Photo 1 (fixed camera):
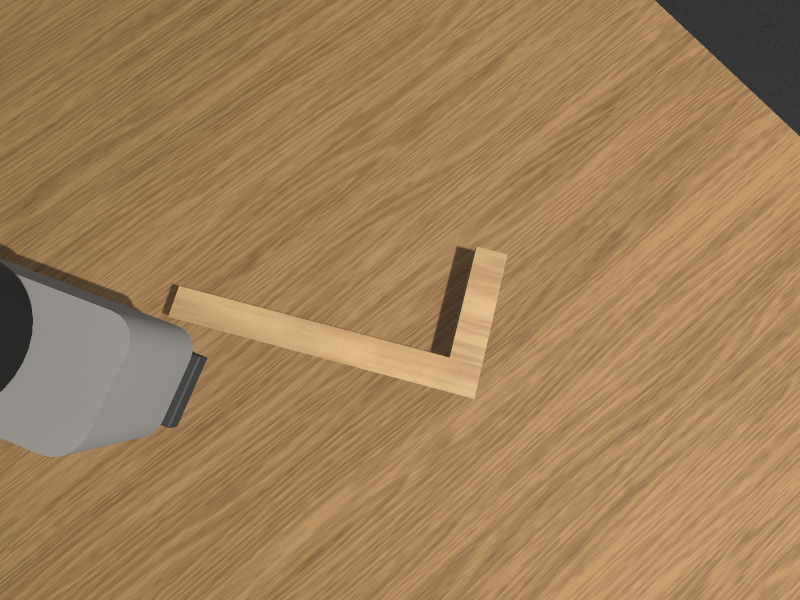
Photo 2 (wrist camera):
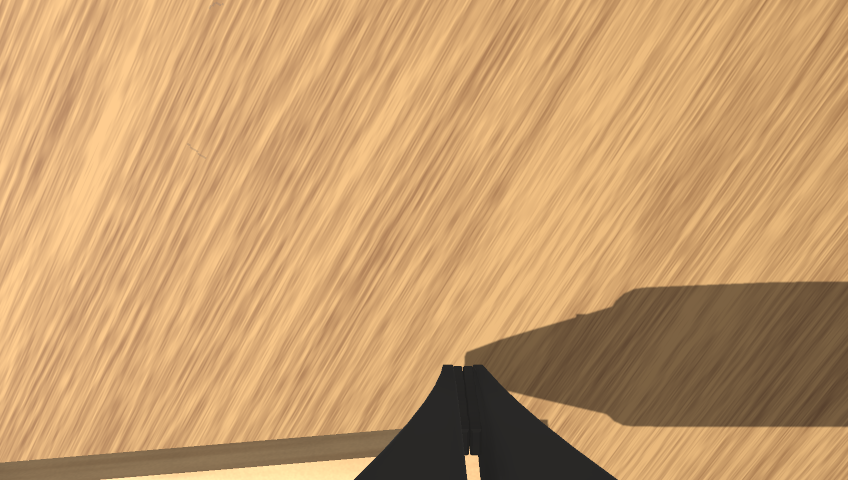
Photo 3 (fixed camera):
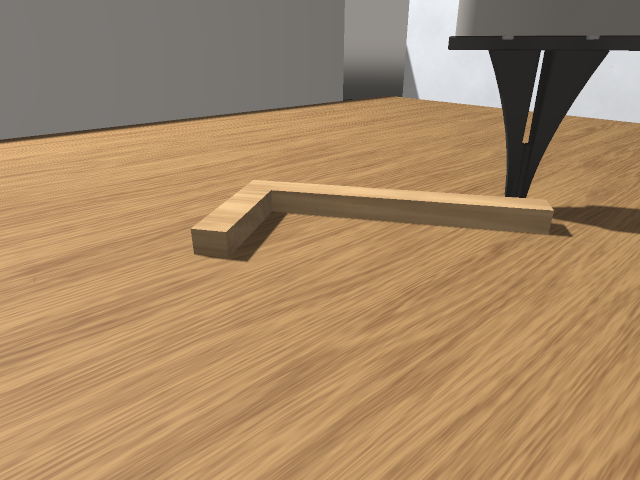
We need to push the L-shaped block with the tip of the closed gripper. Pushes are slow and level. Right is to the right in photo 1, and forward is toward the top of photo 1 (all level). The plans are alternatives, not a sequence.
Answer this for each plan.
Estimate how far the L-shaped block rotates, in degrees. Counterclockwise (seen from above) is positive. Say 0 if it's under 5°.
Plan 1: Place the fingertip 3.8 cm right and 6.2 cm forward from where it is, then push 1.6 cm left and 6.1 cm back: 18
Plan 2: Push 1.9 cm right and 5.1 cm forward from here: -21
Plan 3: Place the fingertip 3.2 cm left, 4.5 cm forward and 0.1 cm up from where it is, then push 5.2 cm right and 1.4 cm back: 0
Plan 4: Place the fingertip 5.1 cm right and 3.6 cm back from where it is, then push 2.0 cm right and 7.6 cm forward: -30
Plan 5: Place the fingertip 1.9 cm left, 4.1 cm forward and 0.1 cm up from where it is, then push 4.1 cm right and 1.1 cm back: 0
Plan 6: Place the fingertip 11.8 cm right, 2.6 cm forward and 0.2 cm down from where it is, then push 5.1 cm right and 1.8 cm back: -9
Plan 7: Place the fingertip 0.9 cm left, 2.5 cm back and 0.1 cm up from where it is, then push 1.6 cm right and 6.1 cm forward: -12
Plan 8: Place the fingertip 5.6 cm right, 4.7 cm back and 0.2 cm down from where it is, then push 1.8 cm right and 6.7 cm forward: -17
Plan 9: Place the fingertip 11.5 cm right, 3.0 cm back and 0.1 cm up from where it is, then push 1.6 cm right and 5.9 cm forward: 29
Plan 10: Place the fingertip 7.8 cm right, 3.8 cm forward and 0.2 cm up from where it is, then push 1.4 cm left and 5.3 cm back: 22
